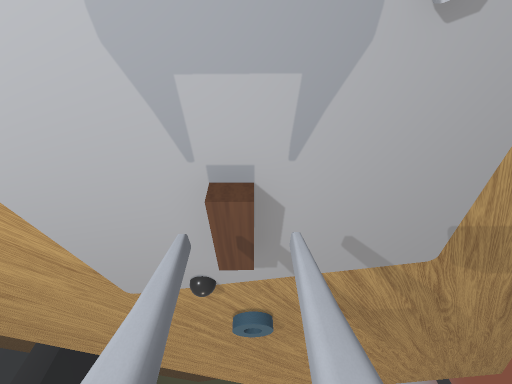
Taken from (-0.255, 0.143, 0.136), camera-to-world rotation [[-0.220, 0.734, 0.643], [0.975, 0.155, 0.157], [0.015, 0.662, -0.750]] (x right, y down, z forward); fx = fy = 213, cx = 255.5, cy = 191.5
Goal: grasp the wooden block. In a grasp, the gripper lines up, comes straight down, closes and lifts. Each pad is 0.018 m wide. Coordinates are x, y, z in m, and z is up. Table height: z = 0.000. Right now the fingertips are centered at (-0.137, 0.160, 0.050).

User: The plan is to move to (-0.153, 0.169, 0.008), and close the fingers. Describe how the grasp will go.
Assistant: A finger hits the wooden block on the way in.

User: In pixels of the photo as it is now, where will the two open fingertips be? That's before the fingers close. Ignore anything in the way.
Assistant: (214, 185) and (301, 183)

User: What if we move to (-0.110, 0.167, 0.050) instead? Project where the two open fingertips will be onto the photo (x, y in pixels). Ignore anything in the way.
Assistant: (198, 262) and (287, 261)

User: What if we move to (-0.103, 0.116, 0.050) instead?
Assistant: (127, 260) and (219, 258)
